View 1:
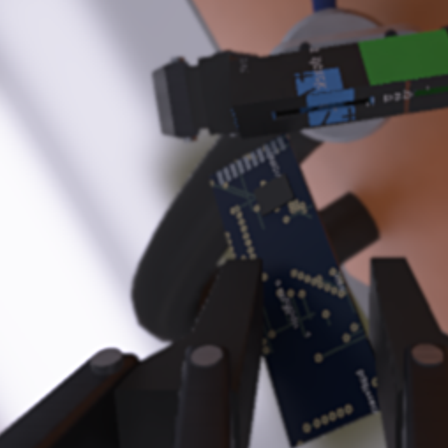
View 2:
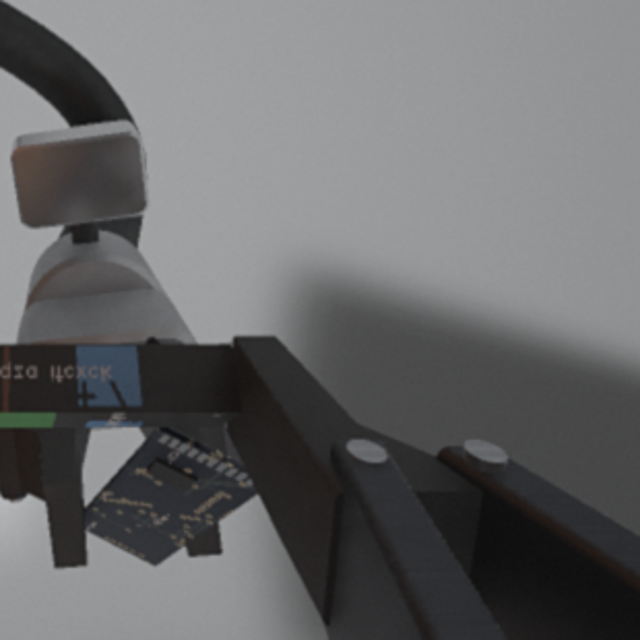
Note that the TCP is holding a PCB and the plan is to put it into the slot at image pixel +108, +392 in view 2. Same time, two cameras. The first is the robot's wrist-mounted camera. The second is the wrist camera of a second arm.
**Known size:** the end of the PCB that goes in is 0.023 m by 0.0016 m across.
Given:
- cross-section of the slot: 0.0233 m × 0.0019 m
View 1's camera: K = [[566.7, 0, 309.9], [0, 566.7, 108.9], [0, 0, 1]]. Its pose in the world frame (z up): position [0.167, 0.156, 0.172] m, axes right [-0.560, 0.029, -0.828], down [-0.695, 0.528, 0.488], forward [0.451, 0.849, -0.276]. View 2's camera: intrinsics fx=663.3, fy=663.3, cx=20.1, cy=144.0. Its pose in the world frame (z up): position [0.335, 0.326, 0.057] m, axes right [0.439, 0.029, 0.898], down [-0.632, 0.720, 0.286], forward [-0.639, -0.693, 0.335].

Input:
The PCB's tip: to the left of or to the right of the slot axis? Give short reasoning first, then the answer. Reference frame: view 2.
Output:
Tip at (214, 453), slot at (108, 392)
Gap along the axis ≈ 1.5 mm
Pushed straight in, it lands at (216, 452)
Its miss has a component of 101.8 px to the right
Scale that way ≈ 5.1 px/mm
Offset = 101.8 / 5.1 = 20.0 mm
Answer: Right
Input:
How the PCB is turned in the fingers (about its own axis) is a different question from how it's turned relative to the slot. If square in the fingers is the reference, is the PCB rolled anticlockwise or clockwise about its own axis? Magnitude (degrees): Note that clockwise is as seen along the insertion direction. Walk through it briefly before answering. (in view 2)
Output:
Across its tip, its midline runs from (159, 426) to (271, 481)
Square in the fingers, that would run from (159, 451) to (268, 455)
So it's rolled about 25° anticlockwise
Answer: Anticlockwise, 25 degrees
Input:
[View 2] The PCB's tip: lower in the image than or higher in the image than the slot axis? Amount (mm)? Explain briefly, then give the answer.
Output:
Tip at (214, 453), slot at (108, 392)
Gap along the axis ≈ 1.5 mm
Pushed straight in, it lands at (216, 452)
Its miss has a component of 60.6 px toward the bottom of the picture
Scale that way ≈ 5.49 px/mm
Offset = 60.6 / 5.49 = 11.0 mm
Answer: Lower, 11.0 mm
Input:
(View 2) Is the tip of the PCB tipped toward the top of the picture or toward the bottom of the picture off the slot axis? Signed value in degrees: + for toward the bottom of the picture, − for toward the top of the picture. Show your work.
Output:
Tip at (214, 453)
50 mm back along its center line: (131, 528)
If it were straight, that would be at (166, 477)
The difference has a component of 51.1 px toward the bottom of the picture
At about 4.52 px/mm, that's 51.1 / 4.52 = 11.3 mm
Its rear end leans asin(11.3 / 50) = 13° that way, so its tip points toward the top of the picture
Answer: -13
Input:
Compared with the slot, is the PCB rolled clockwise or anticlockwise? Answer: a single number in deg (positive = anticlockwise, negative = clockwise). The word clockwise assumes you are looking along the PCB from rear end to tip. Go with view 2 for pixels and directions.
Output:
+23
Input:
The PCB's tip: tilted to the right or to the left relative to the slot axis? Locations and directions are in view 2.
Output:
Right
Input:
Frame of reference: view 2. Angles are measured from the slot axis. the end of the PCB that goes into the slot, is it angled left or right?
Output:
right
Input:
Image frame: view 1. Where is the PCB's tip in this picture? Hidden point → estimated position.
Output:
(248, 155)
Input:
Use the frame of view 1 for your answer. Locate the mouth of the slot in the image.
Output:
(323, 108)
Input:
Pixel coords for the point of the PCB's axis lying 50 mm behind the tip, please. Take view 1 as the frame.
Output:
(318, 359)
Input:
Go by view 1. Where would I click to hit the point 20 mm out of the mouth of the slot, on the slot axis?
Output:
(336, 174)
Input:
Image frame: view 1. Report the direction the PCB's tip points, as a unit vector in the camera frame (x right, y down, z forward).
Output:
[-0.34, -0.80, 0.50]
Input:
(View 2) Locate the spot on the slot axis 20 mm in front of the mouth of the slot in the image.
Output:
(98, 410)
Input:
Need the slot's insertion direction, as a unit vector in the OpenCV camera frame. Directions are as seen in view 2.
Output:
[0.00, -0.52, -0.85]
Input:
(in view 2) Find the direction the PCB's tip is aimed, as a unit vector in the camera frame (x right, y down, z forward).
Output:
[0.21, -0.69, -0.69]
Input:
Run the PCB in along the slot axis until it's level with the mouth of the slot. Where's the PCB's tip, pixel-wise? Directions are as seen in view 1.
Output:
(247, 150)
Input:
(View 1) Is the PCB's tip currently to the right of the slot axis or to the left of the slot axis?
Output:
Left
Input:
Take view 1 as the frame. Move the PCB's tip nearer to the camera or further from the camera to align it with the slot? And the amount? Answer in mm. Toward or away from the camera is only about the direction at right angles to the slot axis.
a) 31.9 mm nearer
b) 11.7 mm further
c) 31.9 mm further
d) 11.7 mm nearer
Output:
d
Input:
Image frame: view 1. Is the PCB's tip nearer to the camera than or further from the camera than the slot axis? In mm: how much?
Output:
Further, 11.7 mm
